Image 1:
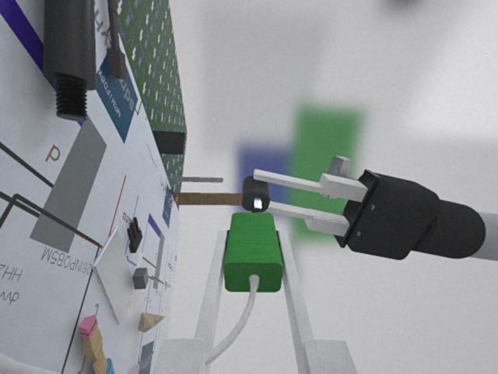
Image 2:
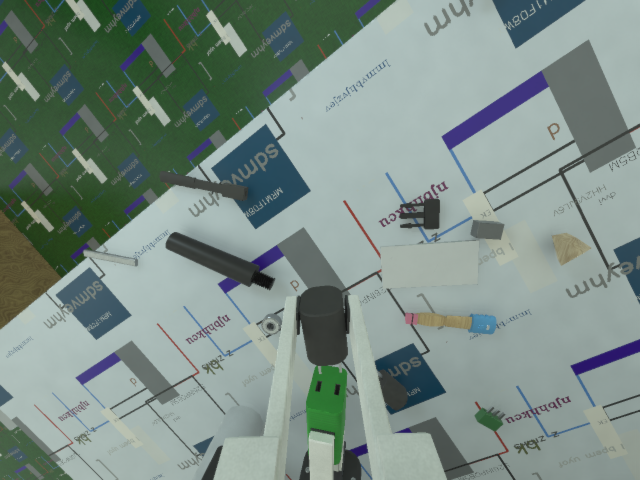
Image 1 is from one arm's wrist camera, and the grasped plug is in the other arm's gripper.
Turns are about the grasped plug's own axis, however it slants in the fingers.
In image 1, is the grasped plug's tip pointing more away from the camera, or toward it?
Toward
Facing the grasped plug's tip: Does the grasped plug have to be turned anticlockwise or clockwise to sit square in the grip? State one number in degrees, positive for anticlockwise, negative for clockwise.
-2
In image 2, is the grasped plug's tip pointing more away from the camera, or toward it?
Away
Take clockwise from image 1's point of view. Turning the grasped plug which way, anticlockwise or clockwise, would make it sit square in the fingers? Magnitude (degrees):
Clockwise, 2 degrees
